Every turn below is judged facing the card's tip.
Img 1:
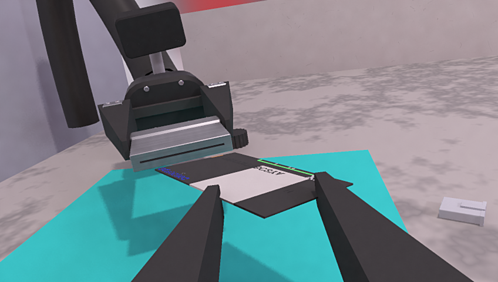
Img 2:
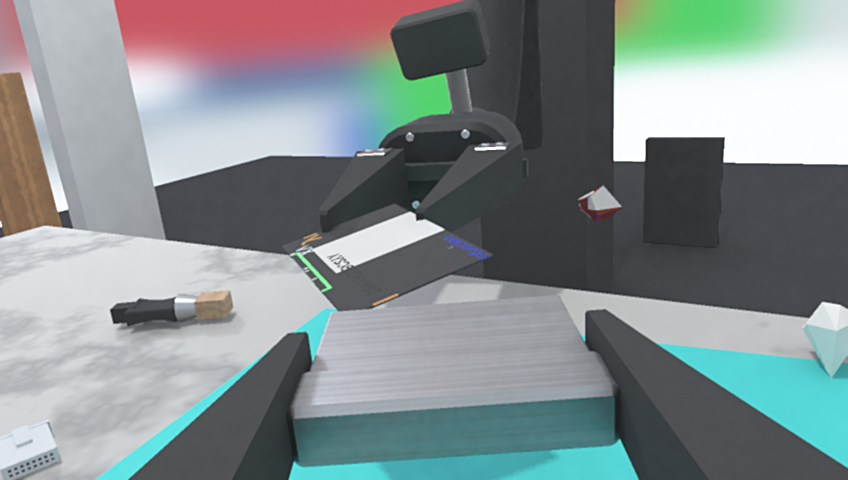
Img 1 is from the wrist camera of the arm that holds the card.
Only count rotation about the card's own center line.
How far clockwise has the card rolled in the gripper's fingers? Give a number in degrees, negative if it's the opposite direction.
-8
